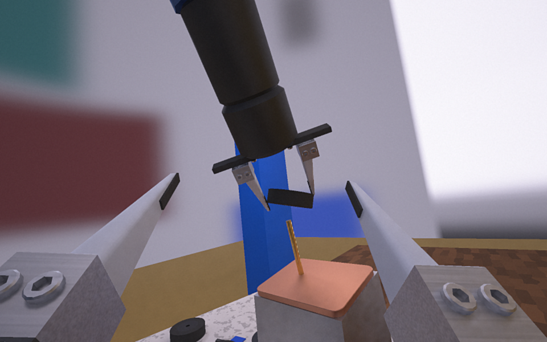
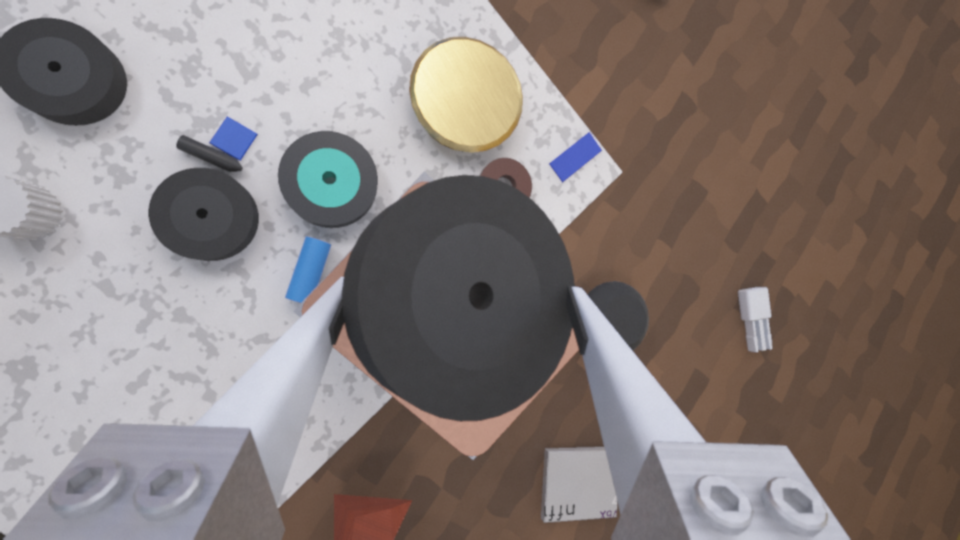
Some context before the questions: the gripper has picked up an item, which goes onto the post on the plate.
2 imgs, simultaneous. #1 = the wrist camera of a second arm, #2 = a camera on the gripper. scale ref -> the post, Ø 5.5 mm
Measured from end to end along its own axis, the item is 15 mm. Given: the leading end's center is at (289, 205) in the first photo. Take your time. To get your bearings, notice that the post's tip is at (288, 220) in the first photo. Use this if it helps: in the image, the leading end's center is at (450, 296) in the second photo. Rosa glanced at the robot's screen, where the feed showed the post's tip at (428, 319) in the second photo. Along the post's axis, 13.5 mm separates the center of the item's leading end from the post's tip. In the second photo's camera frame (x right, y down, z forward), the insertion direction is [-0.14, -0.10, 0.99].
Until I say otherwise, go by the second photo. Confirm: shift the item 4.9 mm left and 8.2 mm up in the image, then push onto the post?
Not yet. That move goes the wrong way. Swing the item's rear end 21° left and 9° down in the image, pivoting on its leading end. Move the item 4.9 mm left and 8.2 mm down in the image. Then guide it straight on.
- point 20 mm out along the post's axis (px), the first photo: (283, 202)
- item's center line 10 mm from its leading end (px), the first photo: (290, 196)
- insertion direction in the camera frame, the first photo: [0.24, 0.97, 0.00]
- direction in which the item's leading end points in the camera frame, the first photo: [-0.13, 0.98, -0.15]
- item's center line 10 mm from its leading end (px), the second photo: (469, 296)
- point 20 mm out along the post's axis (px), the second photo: (430, 338)
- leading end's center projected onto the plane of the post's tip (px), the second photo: (446, 288)
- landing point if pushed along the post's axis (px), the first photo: (292, 217)

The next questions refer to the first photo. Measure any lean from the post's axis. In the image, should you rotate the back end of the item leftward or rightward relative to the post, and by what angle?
Leftward, 21°
